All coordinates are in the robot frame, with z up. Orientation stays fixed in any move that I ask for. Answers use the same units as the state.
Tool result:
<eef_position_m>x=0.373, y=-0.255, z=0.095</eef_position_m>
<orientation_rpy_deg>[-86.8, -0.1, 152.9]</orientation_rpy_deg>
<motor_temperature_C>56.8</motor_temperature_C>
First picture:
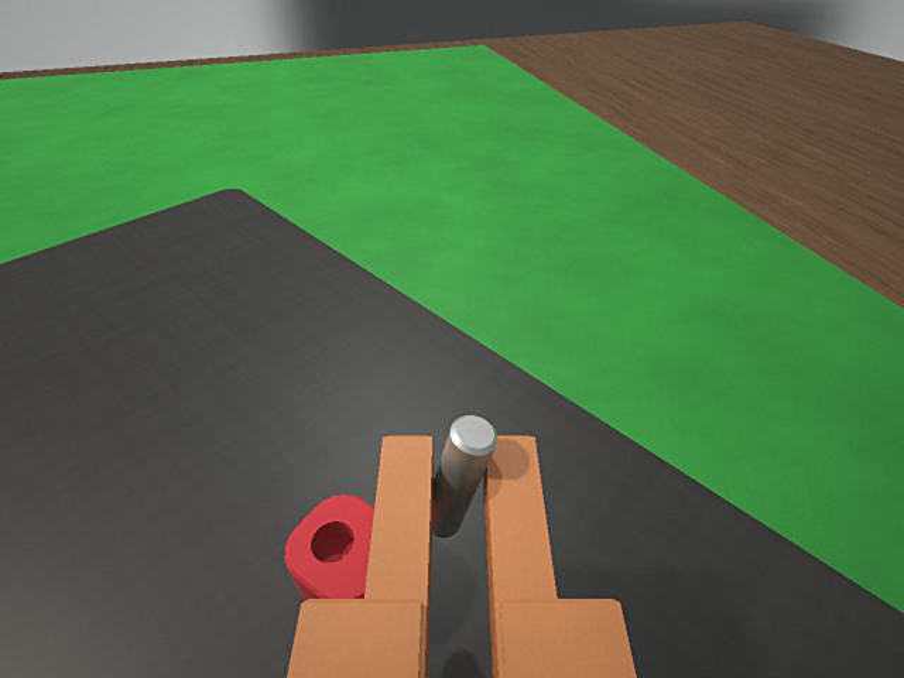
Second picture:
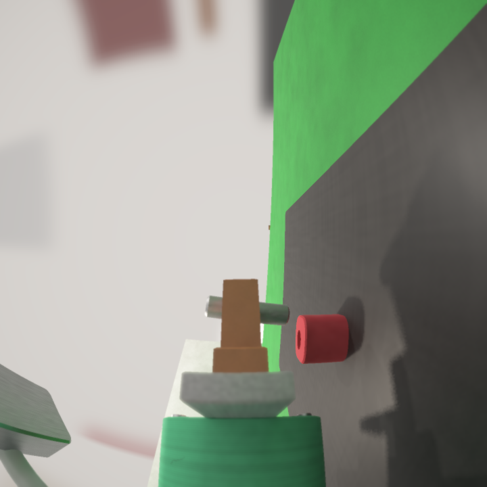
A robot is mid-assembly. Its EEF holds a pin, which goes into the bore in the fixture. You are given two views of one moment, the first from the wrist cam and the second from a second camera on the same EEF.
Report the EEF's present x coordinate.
0.373 m

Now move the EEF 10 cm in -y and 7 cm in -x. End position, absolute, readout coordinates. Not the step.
x=0.303, y=-0.355, z=0.095
